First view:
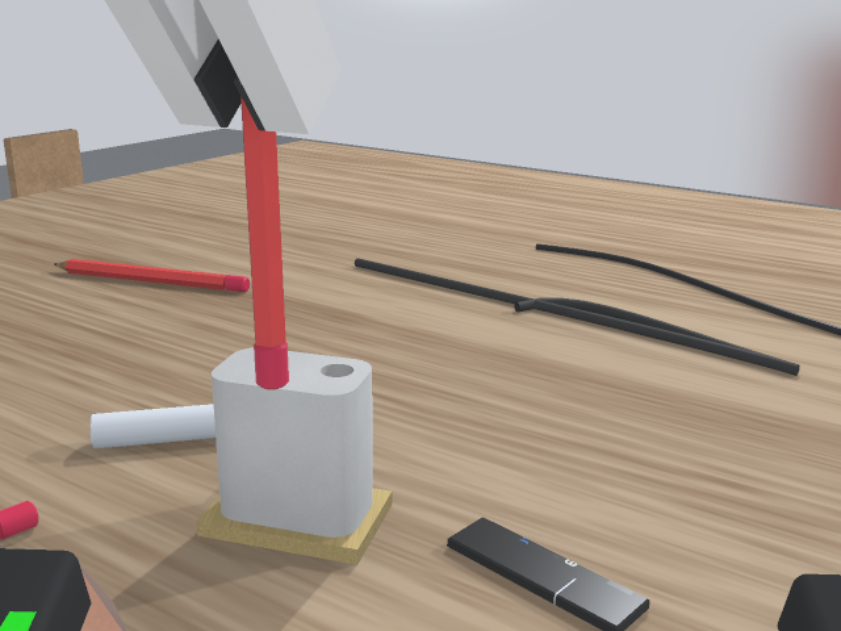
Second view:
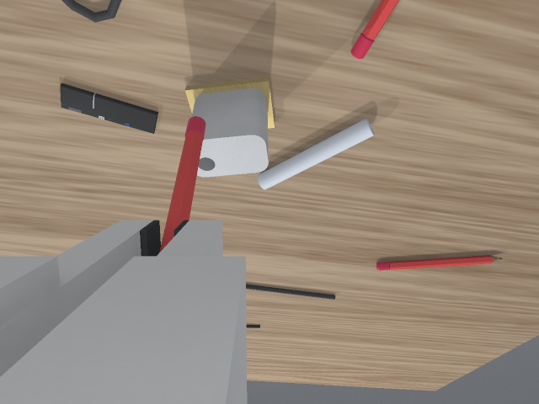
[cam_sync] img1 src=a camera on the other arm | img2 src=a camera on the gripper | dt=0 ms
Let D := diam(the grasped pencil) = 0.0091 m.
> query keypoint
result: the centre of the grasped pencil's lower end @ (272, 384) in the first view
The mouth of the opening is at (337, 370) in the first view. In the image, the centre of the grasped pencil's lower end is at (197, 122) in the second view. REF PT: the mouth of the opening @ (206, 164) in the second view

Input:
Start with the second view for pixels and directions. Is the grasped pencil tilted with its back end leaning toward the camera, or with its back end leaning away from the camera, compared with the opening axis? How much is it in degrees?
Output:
toward, 1°

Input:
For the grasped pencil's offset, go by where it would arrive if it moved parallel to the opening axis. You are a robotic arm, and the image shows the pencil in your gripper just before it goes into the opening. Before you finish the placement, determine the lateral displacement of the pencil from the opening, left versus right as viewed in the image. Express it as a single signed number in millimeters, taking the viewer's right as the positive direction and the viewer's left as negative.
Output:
-8.6 mm

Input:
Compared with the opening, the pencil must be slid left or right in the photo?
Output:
Right

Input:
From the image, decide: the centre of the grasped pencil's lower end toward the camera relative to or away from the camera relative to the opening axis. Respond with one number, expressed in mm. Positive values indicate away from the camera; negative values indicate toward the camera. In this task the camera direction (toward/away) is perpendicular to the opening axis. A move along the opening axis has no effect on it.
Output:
-35.6
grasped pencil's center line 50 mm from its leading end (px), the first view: (263, 206)
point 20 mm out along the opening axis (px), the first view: (336, 310)
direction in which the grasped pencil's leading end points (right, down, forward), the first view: [-0.01, 0.94, 0.35]
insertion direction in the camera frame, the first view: [-0.01, 0.94, 0.34]
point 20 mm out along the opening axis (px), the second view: (202, 188)
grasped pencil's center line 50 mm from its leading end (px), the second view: (183, 193)
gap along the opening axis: 10.2 mm
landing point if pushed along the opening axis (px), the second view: (199, 111)
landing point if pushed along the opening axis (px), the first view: (274, 417)

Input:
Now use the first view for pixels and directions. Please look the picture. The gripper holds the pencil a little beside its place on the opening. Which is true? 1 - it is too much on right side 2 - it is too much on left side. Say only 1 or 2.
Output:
2

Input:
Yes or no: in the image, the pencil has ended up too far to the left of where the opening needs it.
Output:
Yes

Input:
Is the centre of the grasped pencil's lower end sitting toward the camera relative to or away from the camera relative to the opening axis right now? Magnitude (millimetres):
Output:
toward, 31.5 mm
